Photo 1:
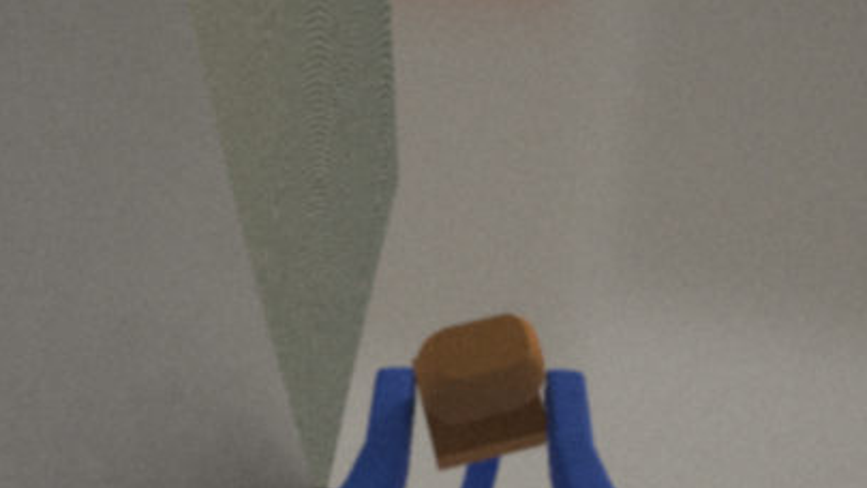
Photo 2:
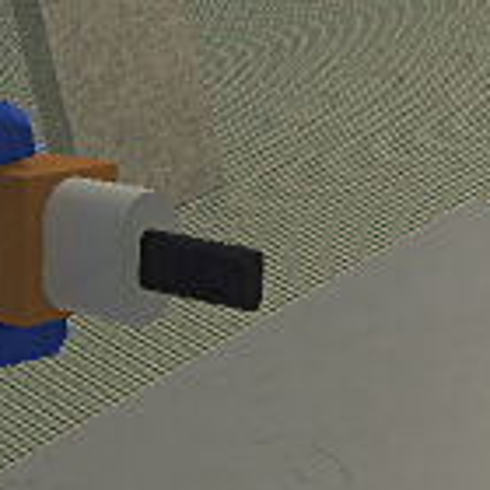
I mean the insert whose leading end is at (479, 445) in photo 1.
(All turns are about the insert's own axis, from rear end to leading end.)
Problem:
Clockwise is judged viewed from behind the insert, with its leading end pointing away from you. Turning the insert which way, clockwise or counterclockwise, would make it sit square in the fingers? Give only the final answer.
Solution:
clockwise
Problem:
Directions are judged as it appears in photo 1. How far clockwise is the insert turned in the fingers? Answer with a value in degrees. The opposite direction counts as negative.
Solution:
-15
